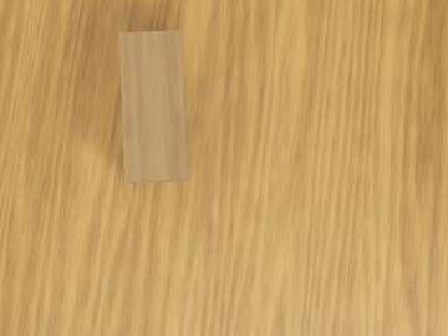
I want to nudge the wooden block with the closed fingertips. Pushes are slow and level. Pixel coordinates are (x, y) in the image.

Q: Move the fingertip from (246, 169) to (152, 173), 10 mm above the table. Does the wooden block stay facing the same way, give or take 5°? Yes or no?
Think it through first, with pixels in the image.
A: In the image, it goes mostly left.
The center of mass is at (153, 110).
The push's line passes below the center of mass.
Pushing left, below the center of mass, turns it clockwise.
Answer: No
